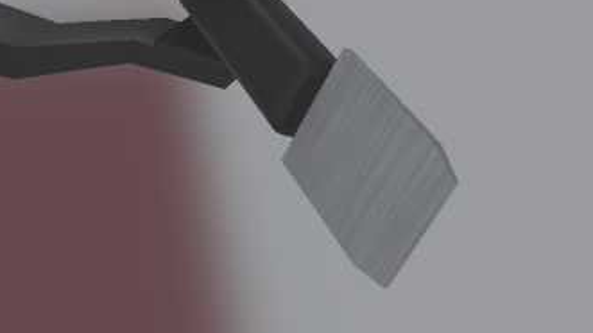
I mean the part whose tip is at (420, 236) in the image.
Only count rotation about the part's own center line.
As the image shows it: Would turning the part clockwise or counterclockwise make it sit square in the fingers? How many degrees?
counterclockwise, 16.9°

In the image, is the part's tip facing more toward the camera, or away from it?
toward

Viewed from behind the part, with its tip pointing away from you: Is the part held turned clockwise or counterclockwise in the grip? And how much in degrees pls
counterclockwise, 16.9°

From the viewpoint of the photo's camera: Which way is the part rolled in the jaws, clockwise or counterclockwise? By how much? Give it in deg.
clockwise, 16.9°

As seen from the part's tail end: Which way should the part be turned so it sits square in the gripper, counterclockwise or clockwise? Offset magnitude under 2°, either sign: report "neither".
clockwise
